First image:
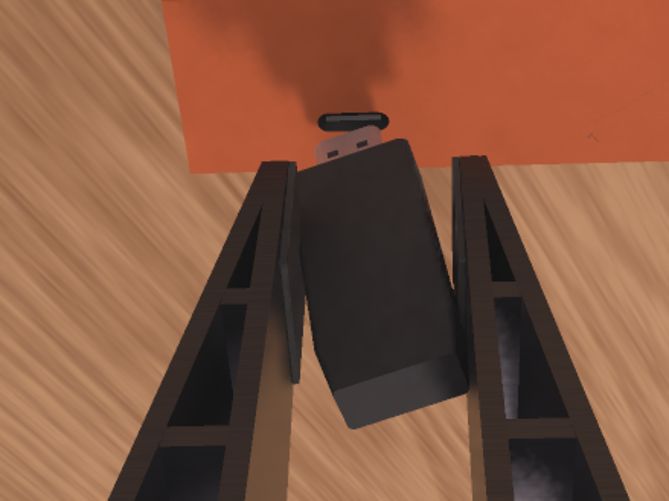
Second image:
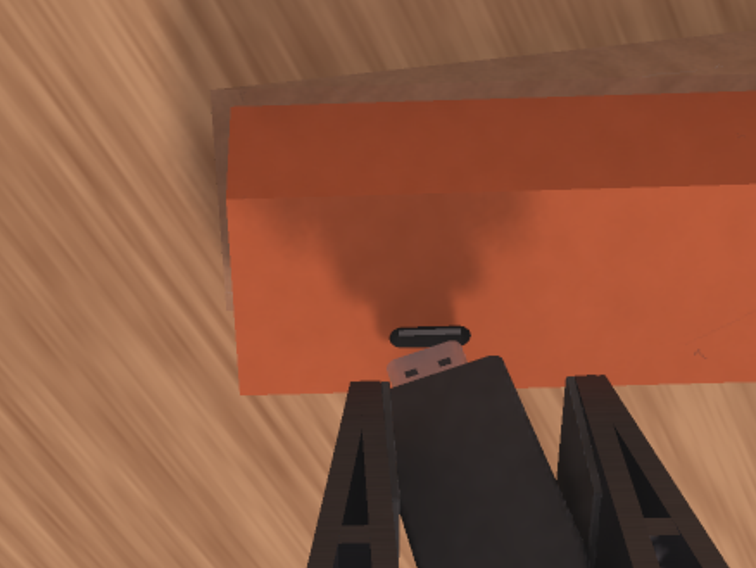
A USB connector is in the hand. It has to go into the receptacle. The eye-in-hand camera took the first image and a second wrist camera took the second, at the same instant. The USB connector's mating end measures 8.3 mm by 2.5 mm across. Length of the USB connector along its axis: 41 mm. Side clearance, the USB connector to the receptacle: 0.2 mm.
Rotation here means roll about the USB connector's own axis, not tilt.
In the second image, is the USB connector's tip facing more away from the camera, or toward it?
Away

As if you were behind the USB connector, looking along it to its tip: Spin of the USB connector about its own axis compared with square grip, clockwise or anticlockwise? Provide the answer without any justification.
Anticlockwise

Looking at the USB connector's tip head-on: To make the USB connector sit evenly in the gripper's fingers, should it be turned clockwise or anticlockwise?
Anticlockwise

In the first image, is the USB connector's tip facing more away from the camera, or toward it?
Away
